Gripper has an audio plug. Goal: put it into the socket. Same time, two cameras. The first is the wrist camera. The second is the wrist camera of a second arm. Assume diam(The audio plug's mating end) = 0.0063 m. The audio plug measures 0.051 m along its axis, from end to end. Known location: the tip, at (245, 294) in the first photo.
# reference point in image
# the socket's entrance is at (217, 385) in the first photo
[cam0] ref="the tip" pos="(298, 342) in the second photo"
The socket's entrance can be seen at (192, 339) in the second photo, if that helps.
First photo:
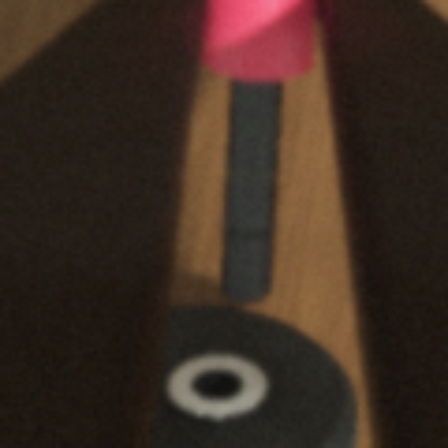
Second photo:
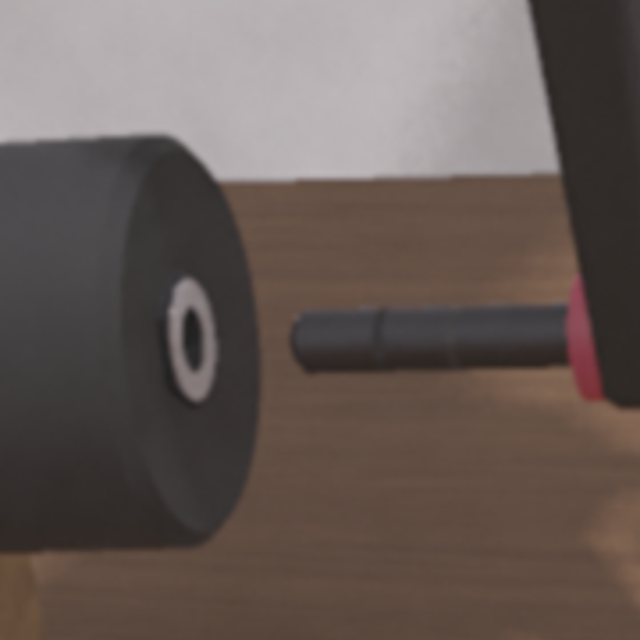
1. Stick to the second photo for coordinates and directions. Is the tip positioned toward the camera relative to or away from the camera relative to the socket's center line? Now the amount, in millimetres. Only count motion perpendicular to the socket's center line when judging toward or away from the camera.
Toward, 3.2 mm
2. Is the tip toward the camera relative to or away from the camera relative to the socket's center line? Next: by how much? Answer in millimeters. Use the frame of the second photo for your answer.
Toward, 3.2 mm
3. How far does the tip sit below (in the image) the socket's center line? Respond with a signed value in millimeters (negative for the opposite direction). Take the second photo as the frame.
+0.7
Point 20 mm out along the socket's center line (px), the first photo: (218, 237)
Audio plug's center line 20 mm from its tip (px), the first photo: (253, 140)
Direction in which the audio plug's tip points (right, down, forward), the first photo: [-0.05, 0.98, 0.21]
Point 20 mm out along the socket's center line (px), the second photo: (380, 331)
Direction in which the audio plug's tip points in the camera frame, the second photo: [-0.97, -0.02, 0.23]
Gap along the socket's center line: 12.4 mm
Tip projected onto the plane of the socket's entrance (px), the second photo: (181, 347)
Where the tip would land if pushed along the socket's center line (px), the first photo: (244, 385)
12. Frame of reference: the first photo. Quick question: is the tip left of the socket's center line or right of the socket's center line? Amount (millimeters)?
Right, 3.3 mm
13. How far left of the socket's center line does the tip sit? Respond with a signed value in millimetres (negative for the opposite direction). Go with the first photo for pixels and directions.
-3.3
